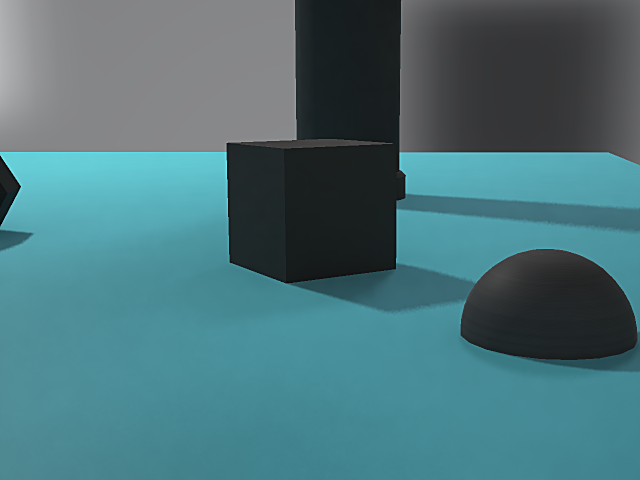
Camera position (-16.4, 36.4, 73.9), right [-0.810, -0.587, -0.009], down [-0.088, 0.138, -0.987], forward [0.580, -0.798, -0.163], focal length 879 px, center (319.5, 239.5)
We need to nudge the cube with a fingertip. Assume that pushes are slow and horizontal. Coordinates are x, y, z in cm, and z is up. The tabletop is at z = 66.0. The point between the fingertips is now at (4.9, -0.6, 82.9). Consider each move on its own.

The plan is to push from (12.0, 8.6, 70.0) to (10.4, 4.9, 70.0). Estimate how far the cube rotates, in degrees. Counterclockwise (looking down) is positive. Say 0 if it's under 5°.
-8

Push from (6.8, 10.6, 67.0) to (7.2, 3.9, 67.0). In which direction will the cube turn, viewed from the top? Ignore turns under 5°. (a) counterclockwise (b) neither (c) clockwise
a
